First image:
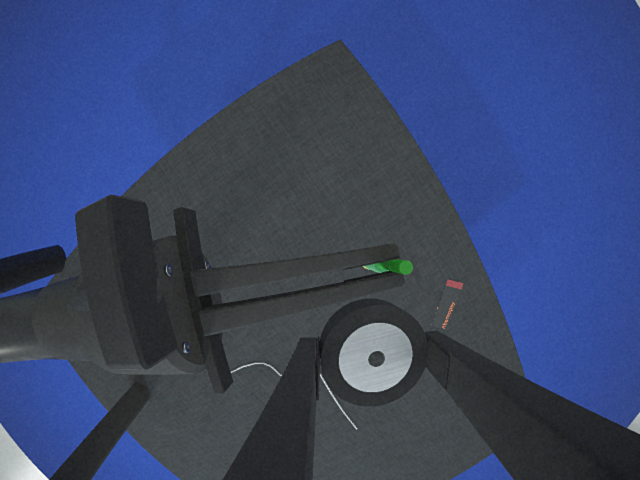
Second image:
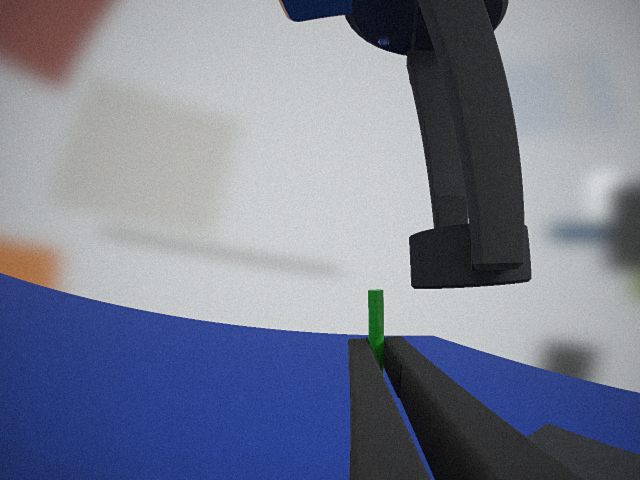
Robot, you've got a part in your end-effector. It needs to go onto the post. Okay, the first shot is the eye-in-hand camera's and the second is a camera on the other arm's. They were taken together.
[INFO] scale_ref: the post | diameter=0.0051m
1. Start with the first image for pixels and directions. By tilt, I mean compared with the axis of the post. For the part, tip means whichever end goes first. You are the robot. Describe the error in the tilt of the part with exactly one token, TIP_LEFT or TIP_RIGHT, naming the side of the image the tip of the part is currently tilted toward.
TIP_LEFT
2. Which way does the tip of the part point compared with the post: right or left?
Left
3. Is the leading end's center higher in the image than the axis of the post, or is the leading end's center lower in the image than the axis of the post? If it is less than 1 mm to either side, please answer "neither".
lower
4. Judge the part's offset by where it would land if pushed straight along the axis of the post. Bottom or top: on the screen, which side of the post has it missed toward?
bottom
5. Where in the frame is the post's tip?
(406, 267)
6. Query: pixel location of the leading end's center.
(367, 345)
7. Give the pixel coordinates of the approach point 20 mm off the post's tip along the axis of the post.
(425, 270)
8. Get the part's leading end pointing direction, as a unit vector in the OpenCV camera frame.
[-0.05, 0.03, 1.00]
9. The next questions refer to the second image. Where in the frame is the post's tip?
(375, 289)
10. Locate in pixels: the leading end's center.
(471, 285)
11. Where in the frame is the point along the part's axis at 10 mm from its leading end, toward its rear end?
(469, 249)
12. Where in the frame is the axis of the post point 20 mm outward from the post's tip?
(373, 228)
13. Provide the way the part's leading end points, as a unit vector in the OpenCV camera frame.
[0.02, 0.99, -0.14]
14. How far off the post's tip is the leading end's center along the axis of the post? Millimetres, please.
1.1 mm
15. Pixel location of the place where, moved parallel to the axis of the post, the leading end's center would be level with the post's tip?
(471, 289)
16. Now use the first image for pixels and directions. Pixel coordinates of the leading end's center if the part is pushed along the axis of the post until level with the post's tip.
(367, 344)
